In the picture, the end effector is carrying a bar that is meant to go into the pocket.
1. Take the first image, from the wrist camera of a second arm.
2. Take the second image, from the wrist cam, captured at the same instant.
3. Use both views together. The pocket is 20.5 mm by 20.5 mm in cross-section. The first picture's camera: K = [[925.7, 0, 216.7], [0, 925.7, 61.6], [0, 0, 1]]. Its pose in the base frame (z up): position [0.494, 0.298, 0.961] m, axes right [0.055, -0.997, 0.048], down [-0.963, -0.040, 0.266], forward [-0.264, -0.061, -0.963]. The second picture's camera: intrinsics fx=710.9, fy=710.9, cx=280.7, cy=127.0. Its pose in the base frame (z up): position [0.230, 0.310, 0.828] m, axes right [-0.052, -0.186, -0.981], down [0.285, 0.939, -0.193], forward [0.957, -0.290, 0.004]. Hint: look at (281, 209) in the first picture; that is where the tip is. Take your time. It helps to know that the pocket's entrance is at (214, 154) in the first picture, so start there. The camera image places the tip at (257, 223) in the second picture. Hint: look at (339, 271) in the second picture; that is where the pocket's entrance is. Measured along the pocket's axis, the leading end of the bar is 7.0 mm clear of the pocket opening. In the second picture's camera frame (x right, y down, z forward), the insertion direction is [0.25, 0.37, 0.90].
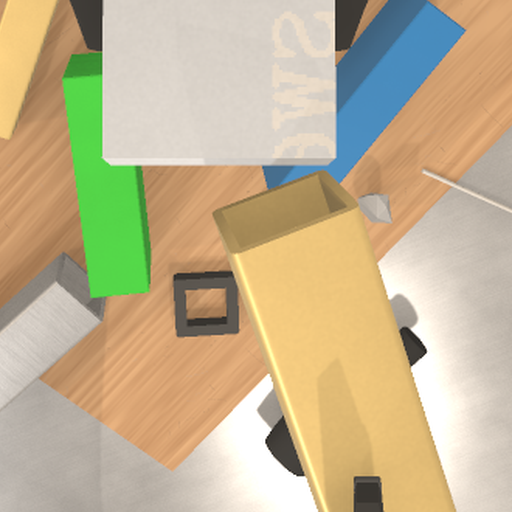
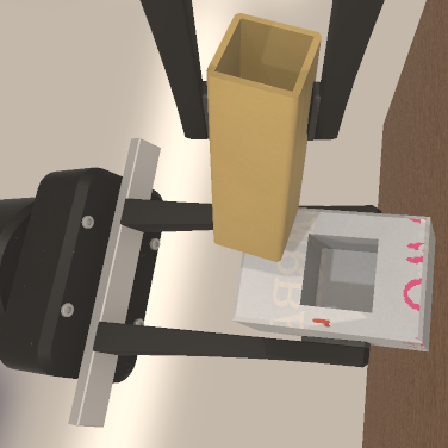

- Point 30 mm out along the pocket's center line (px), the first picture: (214, 323)
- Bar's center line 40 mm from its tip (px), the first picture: (355, 428)
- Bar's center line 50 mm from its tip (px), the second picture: (262, 113)
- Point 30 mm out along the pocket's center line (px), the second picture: (318, 249)
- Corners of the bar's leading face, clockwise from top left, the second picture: (235, 186), (299, 205), (280, 263), (212, 243)
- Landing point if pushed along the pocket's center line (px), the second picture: (263, 229)
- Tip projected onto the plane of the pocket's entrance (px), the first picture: (281, 163)

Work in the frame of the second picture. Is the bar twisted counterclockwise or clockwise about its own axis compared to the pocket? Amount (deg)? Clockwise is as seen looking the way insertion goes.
Clockwise, 7.2°

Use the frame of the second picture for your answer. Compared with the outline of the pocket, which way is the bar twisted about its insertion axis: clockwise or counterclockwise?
It's twisted clockwise.

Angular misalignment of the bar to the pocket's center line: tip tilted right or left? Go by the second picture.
Left

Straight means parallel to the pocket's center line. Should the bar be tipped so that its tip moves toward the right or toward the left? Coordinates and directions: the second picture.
Its tip should move toward the right.

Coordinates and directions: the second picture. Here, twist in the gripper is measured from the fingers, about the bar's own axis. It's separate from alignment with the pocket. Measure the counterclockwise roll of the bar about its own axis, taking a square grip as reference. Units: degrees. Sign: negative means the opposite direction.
-17.6

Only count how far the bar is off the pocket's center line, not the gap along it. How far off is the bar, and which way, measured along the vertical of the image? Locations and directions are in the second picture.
14 mm toward the top

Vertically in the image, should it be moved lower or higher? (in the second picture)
Lower

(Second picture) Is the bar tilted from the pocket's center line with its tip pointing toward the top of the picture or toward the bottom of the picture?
Down

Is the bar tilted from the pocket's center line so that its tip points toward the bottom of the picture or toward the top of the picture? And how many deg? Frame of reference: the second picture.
Down, 16.2°

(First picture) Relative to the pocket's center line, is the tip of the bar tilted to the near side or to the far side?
Near side
